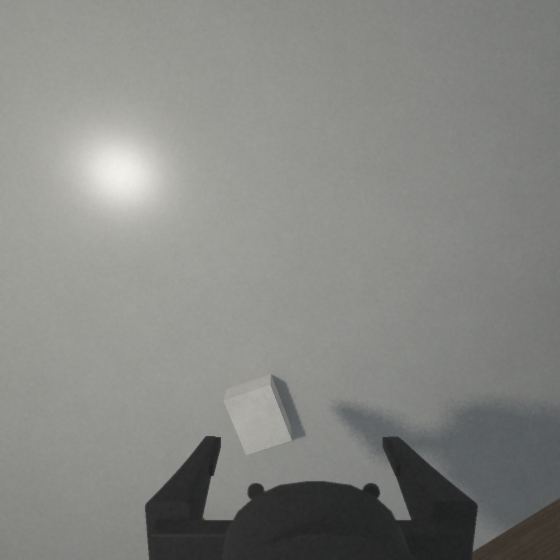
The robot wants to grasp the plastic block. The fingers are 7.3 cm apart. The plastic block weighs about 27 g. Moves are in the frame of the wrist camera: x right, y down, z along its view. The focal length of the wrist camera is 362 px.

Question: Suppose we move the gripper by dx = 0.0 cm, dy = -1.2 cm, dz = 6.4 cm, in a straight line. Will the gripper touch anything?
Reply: No.

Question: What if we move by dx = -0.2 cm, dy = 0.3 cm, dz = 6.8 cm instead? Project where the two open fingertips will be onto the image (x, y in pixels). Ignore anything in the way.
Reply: [235, 399] and [349, 399]

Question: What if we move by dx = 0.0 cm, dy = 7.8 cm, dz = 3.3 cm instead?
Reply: [231, 557] and [365, 557]

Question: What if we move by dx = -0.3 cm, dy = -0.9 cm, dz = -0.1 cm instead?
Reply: [213, 421] and [375, 422]

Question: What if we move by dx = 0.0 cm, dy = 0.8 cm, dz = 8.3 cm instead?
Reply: [240, 398] and [347, 398]
